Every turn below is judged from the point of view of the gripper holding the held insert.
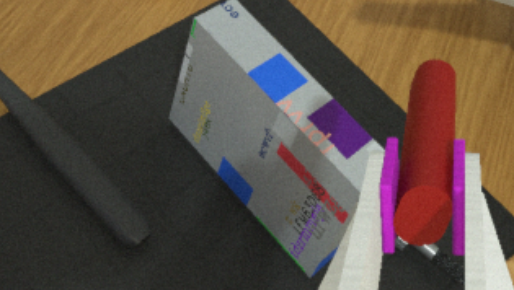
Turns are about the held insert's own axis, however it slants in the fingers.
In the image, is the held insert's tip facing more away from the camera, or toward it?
Away

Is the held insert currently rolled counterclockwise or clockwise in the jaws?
Clockwise

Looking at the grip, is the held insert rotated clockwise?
Yes
